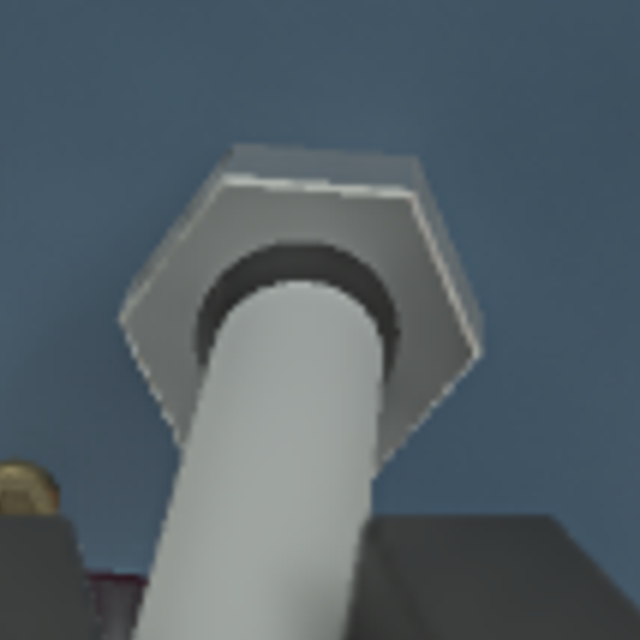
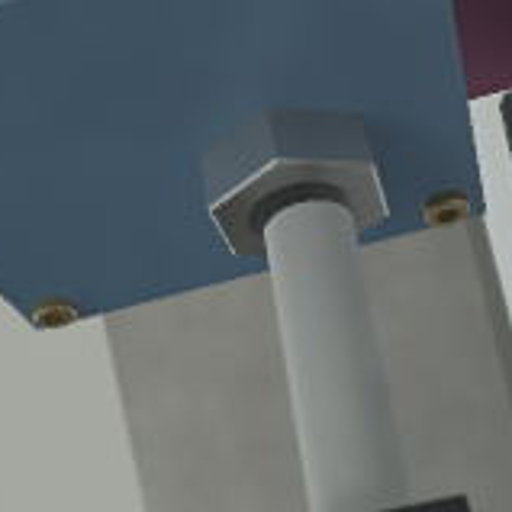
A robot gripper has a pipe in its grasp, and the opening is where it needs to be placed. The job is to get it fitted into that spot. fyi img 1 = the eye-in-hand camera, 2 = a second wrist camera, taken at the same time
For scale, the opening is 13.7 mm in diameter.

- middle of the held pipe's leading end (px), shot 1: (296, 362)
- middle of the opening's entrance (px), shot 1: (295, 338)
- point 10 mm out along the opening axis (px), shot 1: (285, 393)
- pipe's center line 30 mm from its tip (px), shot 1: (260, 557)
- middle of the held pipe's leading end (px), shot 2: (308, 226)
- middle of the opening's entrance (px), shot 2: (300, 213)
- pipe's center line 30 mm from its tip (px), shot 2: (350, 446)
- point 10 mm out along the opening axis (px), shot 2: (313, 281)
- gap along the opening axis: 2.4 mm
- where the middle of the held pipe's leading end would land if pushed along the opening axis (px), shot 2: (305, 211)
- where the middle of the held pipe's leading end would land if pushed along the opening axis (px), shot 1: (298, 349)
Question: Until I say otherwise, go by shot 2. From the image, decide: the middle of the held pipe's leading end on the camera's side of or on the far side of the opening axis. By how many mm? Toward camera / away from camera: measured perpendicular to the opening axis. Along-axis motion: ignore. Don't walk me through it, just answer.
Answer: camera's side, 0.4 mm
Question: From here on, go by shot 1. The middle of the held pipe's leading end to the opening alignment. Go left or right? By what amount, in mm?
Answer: left, 0.4 mm
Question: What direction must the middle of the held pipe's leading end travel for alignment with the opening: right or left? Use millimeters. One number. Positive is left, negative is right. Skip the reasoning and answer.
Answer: +0.4
